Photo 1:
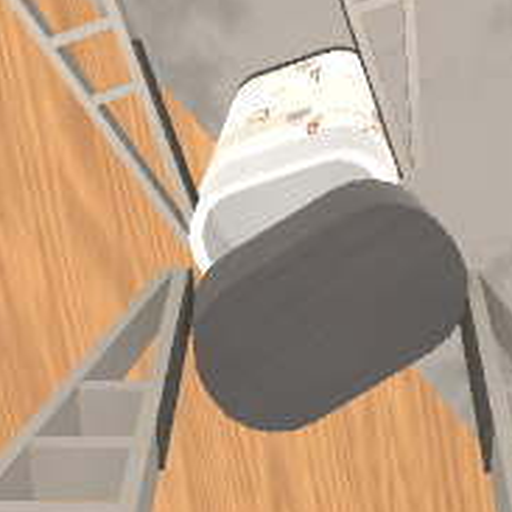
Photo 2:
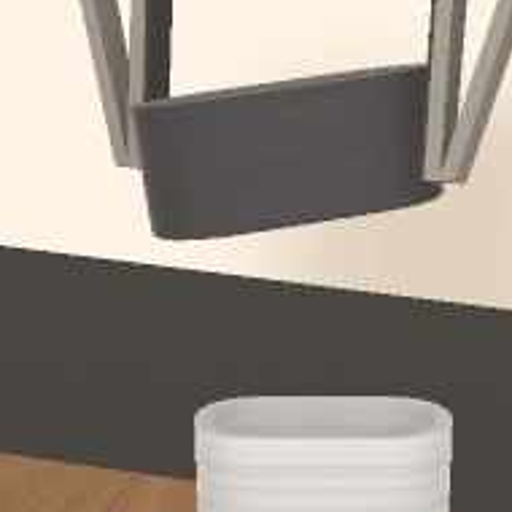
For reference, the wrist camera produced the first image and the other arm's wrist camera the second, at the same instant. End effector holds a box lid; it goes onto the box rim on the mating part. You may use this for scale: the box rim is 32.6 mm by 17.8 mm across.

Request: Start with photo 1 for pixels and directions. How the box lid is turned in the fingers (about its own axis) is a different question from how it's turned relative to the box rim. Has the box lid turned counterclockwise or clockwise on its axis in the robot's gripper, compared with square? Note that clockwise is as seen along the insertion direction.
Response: counterclockwise
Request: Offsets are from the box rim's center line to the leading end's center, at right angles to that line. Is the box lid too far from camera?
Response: Yes
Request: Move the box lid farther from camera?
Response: No
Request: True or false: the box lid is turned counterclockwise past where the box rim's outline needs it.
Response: True
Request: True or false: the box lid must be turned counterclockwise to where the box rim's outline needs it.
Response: False
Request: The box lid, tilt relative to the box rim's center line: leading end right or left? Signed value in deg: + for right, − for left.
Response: -7
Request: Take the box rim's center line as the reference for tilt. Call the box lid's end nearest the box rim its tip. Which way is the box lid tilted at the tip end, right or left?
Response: Left
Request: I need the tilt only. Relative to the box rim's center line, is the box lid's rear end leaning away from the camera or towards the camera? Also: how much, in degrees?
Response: towards, 2 degrees
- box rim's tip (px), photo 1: (294, 224)
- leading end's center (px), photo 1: (317, 285)
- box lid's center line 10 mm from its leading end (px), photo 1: (326, 307)
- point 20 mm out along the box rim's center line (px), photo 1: (291, 264)
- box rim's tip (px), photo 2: (323, 416)
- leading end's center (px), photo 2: (298, 212)
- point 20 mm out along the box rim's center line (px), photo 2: (323, 258)
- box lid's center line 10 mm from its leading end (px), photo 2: (286, 128)
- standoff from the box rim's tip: 25.1 mm
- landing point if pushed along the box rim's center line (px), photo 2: (299, 410)
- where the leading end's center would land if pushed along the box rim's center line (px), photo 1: (319, 233)
